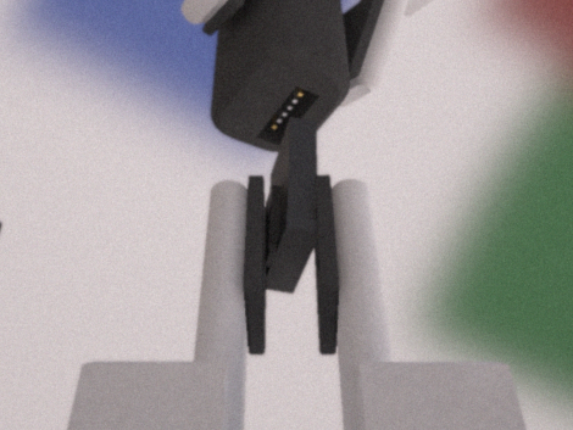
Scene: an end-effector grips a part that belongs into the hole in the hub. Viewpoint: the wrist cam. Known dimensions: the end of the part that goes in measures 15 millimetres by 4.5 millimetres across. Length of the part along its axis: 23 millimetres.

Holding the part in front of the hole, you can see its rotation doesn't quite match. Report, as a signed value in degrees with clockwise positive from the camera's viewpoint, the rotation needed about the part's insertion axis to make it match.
+16 degrees

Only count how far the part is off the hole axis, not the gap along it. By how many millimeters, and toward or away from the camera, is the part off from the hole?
4.7 mm toward the camera.

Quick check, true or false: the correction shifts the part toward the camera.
False

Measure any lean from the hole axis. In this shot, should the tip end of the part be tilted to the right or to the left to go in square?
It should be tilted to the left.

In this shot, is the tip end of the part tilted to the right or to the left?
It's tilted to the right.

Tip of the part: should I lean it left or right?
Left.

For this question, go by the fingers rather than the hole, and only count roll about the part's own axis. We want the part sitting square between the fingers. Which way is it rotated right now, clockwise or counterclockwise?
Right now it's rotated clockwise, by 14°.

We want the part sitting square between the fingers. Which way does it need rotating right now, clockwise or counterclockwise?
It needs rotating counterclockwise, by 14°.

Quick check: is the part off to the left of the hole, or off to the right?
It's off to the right.

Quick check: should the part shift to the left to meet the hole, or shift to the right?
It should shift to the left.
